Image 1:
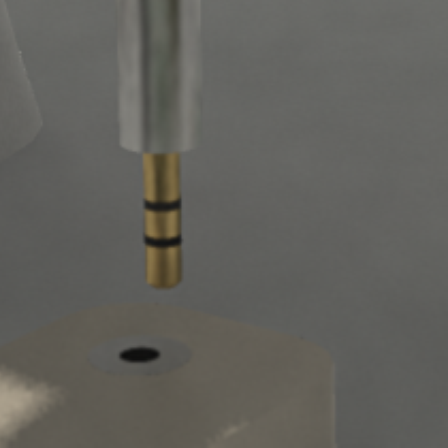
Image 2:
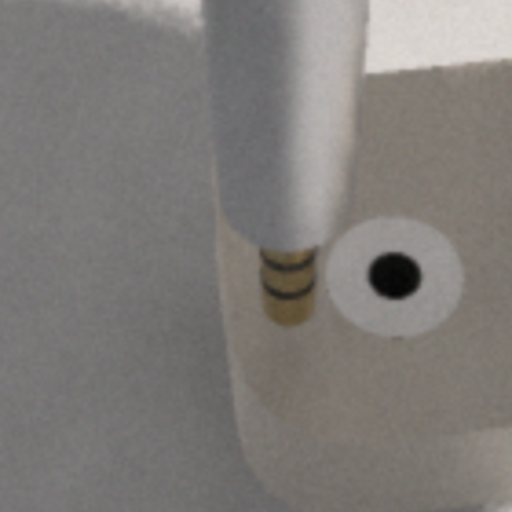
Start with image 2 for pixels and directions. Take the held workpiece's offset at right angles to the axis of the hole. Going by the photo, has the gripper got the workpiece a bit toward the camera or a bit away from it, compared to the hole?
A bit toward the camera, 5.2 mm.
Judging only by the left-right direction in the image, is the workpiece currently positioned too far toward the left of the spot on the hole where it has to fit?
Yes
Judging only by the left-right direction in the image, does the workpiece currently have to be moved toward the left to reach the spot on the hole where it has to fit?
No
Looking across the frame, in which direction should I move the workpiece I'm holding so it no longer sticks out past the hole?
To the right.
